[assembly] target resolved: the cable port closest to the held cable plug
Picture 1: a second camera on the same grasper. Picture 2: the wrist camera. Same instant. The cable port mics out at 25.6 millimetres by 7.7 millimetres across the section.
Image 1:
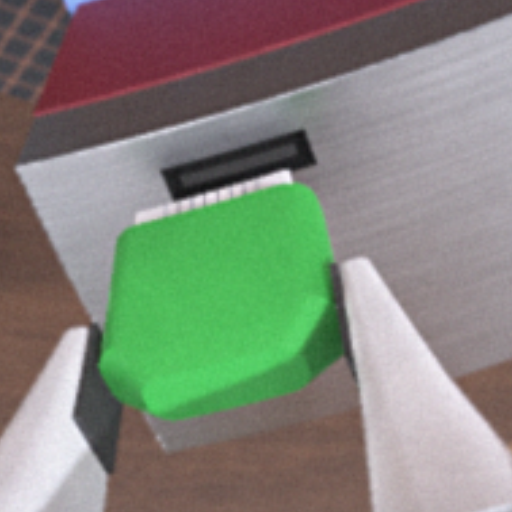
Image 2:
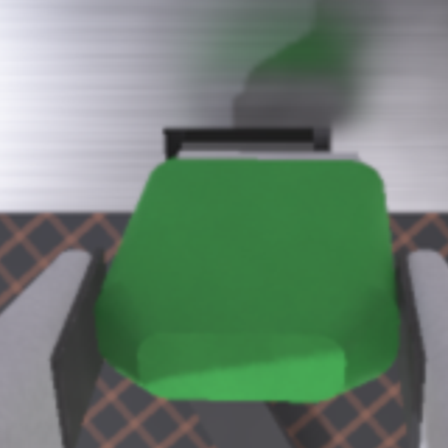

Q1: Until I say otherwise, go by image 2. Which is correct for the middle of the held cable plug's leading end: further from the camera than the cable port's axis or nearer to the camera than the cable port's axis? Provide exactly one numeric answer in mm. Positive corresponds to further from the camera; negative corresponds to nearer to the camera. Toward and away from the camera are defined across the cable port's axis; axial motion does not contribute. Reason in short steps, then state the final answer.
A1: Image 2: tip at x=269, y=175, cable port at x=247, y=151
Image 1: tip at x=218, y=209, cable port at x=238, y=168
Let g be the gap along the axis, d the offset away from image 2's camera, and s the offset to the right in image 2
s ≈ 3.6 mm
In image 2 it looks 2.9 mm out along the axis: 0.42 g + 0.91 d - 0.03 s = 2.9
In image 1 it looks 6.9 mm out along the axis: 0.5 g - 0.85 d + 0.15 s = 6.9
Solving: g = 10.3 mm, d = -1.4 mm
Final answer: -1.4

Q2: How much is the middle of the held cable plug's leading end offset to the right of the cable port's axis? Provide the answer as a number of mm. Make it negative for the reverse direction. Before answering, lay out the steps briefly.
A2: Tip at x=269, y=175, cable port at x=247, y=151
Gap along the axis ≈ 10.3 mm
Pushed straight in, it lands at x=272, y=145
Its miss has a component of 23.7 px to the right
Scale that way ≈ 6.54 px/mm
Offset = 23.7 / 6.54 = 3.6 mm
Final answer: 3.6

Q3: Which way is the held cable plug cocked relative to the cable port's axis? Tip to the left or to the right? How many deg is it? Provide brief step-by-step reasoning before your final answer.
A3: Tip at x=269, y=175
30 mm back along its center line: x=252, y=290
If it were straight, that would be at x=259, y=291
The difference has a component of 6.9 px to the left
At about 8.86 px/mm, that's 6.9 / 8.86 = 0.8 mm
Its rear end leans asin(0.8 / 30) = 2° that way, so its tip points to the right
Final answer: 2° right

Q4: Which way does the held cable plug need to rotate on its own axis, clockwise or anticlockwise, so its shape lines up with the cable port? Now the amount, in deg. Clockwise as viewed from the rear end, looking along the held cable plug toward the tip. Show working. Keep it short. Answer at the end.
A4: Across its tip, its midline runs from x=181, y=174 to x=358, y=176
Matched to the cable port, that would run from x=181, y=174 to x=358, y=176
So it's rolled about 0°
Final answer: 0°
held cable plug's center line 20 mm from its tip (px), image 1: x=221, y=280
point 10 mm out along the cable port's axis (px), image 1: x=239, y=198
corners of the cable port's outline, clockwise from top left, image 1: x=159, y=169, x=304, y=127, x=318, y=164, x=174, y=205
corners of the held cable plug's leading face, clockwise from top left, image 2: x=180, y=150, x=358, y=152, x=357, y=199, x=183, y=197
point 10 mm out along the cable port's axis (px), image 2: x=243, y=179
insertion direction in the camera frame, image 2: [0.00, -0.43, 0.90]
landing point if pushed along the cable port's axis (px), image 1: x=219, y=178
